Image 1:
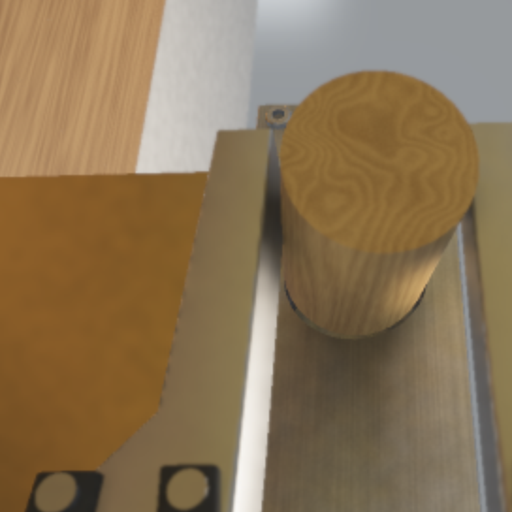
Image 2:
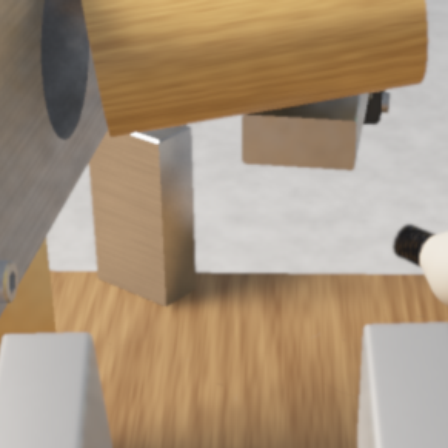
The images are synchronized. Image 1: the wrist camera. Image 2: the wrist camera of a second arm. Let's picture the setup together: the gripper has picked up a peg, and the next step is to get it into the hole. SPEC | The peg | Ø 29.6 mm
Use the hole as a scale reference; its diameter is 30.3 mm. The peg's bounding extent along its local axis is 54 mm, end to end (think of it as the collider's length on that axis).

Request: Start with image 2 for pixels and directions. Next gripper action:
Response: Tilt the peg's back end 12° down in the image and 12° toward the camera, pivoting on its leading end. Then slide it straight in.
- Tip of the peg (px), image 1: (355, 263)
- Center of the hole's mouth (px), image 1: (356, 274)
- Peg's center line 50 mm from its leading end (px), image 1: (378, 167)
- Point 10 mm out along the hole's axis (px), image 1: (353, 247)
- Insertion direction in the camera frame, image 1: [0.01, 0.64, 0.77]
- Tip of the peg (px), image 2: (93, 49)
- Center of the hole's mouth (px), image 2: (66, 48)
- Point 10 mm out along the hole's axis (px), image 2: (125, 51)
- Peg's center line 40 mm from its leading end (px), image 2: (327, 9)
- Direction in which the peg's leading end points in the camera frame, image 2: [-0.98, 0.18, -0.06]
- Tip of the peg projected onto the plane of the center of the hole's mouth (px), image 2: (67, 47)
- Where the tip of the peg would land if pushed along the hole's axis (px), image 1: (356, 275)
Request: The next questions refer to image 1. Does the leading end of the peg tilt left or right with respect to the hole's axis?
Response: Left
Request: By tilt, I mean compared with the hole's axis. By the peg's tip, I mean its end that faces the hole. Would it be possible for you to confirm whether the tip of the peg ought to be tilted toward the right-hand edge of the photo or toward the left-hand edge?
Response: It ought to be tilted toward the right-hand edge.
